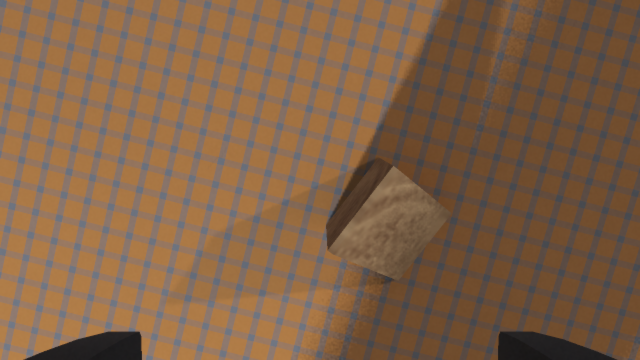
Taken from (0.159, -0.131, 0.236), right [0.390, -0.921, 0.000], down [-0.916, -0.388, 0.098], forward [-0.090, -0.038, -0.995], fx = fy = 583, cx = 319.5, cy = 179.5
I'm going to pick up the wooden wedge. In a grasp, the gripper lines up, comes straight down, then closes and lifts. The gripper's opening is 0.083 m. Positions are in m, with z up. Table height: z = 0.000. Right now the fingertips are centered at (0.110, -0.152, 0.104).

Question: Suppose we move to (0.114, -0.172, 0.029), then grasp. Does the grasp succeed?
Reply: No.
